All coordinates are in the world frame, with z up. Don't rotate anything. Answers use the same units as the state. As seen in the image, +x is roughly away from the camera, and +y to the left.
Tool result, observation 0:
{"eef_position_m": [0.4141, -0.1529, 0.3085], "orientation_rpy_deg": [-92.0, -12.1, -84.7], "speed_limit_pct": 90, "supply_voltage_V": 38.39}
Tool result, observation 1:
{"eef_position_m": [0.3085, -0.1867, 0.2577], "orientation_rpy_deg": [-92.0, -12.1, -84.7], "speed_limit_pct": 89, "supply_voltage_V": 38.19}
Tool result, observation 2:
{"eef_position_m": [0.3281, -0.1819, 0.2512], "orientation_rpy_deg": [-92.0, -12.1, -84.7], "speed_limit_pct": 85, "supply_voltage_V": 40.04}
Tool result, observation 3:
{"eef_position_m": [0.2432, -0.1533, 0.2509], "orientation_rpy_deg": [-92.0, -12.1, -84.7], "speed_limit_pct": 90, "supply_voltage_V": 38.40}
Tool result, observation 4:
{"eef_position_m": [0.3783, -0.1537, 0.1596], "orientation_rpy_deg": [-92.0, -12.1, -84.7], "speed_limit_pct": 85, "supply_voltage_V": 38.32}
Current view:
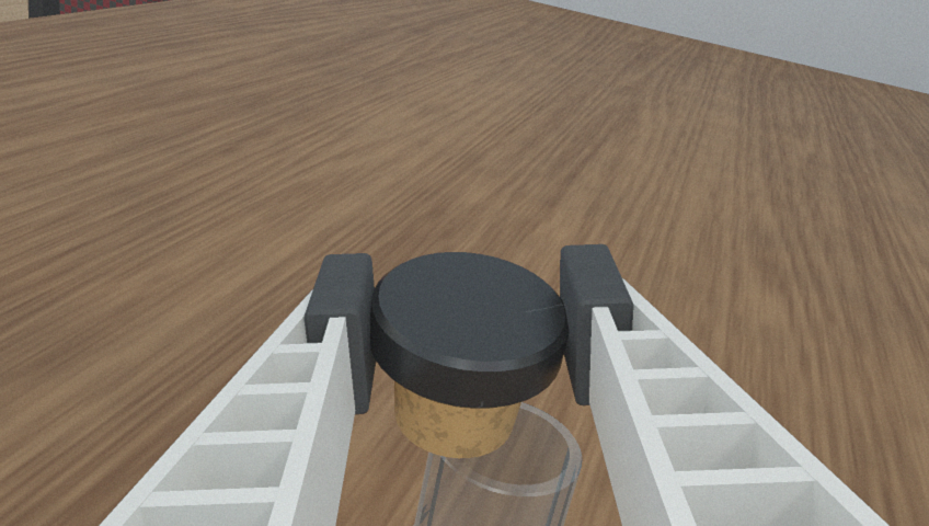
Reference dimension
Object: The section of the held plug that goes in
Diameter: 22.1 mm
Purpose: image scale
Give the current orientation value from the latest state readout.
[-92.0, -12.1, -84.7]
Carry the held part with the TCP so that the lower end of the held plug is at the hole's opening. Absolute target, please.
[0.3836, -0.1644, 0.1521]
